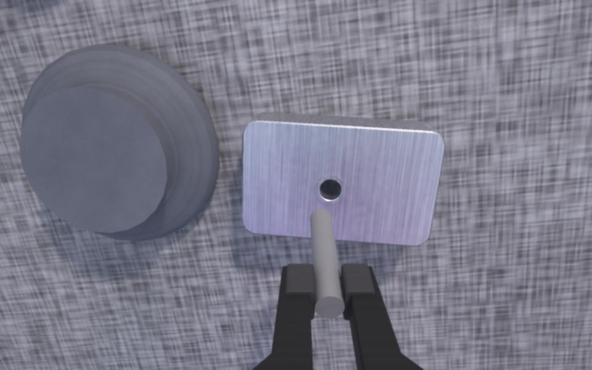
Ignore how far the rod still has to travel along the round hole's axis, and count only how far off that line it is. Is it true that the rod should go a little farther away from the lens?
No
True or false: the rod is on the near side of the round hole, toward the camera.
False
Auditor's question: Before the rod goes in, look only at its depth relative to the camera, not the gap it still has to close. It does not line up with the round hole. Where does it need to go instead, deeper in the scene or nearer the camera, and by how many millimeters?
Nearer the camera, 1 mm
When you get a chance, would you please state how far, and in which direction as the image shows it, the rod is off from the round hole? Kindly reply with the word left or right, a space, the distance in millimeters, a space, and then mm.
left 4 mm
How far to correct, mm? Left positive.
-4 mm
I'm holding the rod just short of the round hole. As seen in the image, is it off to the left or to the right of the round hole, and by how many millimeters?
To the left, 4 mm
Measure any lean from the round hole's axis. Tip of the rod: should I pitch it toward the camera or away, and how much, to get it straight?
Away, 9°
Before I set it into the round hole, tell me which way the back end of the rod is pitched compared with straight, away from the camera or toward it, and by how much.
Away from the camera by 9°
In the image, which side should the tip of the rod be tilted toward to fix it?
Right
